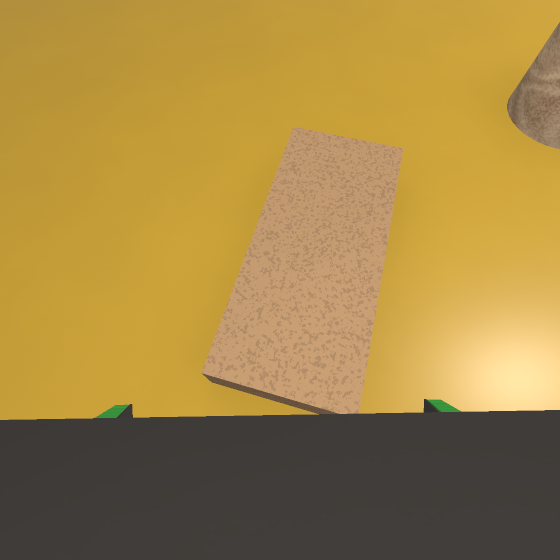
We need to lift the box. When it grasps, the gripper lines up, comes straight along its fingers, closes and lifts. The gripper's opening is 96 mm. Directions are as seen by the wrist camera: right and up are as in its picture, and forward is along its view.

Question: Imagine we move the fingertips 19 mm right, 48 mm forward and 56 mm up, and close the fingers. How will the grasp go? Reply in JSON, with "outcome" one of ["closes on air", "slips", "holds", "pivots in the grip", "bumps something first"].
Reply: {"outcome": "holds"}
